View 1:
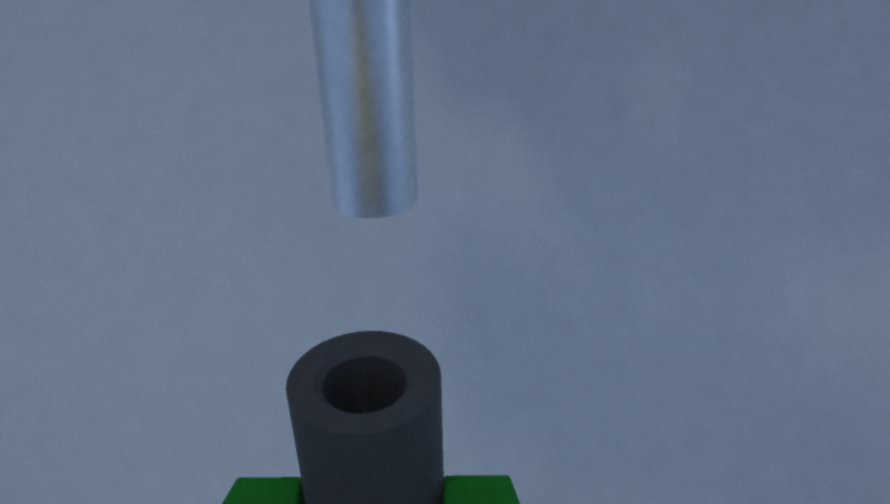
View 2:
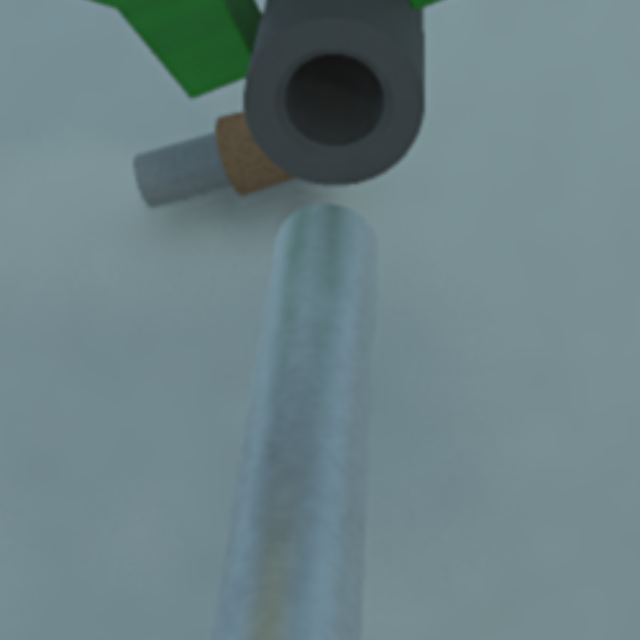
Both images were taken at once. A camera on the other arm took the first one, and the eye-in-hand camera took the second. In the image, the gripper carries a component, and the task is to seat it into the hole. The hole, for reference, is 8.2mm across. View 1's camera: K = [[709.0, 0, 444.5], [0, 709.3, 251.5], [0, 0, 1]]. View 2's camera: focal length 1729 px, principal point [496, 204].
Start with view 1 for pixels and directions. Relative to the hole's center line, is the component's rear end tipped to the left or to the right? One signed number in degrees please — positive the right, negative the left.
0
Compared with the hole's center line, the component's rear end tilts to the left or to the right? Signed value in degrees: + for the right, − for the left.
0
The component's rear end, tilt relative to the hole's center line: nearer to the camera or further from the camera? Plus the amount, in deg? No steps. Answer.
0°
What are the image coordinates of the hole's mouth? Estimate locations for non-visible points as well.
[364, 377]
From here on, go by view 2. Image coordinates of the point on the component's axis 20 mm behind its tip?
[311, 391]
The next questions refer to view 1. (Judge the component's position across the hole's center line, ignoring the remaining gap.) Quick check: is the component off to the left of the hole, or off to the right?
It's off to the right.
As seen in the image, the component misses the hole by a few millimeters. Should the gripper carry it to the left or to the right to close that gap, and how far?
To the left, 2 mm
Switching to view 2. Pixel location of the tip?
[326, 250]
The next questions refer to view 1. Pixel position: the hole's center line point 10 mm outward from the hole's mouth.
[355, 292]
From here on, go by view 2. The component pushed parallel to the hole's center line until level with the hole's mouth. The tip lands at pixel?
[336, 158]
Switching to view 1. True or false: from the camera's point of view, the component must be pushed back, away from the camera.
False
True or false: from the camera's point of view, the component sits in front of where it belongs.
False
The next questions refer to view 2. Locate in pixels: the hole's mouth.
[334, 103]
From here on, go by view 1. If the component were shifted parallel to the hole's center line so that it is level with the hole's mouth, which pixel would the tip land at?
[386, 347]
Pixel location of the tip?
[374, 197]
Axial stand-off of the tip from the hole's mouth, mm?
17 mm
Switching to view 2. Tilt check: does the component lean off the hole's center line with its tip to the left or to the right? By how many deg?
0°
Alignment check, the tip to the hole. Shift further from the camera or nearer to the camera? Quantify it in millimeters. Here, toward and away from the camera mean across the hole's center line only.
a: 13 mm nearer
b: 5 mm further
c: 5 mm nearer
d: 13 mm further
c
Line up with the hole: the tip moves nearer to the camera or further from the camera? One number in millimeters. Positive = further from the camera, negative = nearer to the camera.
-5
